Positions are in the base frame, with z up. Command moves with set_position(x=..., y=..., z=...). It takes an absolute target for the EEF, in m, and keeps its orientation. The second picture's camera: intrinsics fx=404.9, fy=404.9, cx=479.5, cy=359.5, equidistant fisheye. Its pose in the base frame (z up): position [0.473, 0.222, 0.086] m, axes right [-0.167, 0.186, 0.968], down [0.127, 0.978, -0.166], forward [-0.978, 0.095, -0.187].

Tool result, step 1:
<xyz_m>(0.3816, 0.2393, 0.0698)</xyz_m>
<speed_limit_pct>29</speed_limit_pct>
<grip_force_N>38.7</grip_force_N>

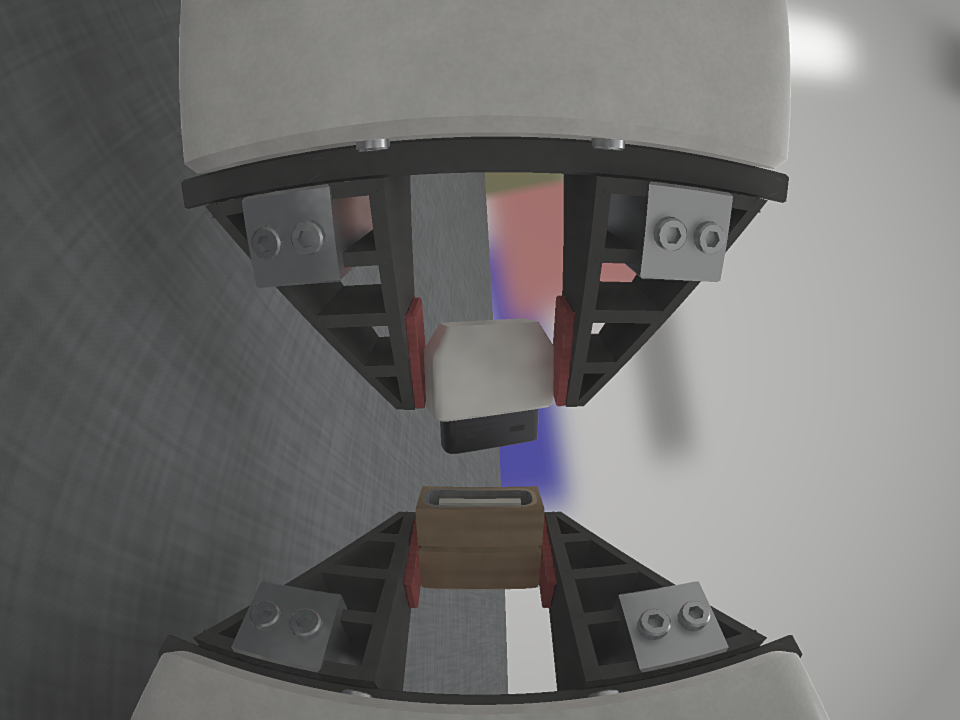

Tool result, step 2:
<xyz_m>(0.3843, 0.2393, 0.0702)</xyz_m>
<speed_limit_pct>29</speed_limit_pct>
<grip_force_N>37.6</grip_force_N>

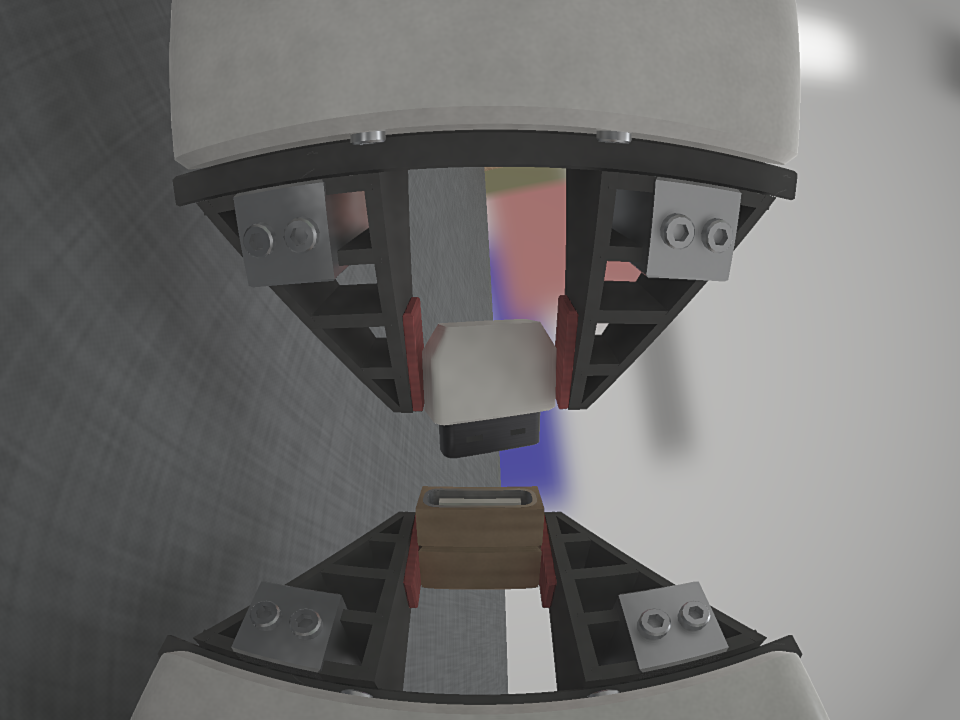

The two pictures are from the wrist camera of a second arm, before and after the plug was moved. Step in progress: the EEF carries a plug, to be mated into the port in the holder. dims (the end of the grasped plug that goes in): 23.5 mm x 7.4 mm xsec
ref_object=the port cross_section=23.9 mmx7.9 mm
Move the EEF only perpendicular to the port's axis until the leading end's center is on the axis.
set_position(x=0.3895, y=0.2390, z=0.0686)
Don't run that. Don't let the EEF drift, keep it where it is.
set_position(x=0.3843, y=0.2393, z=0.0702)
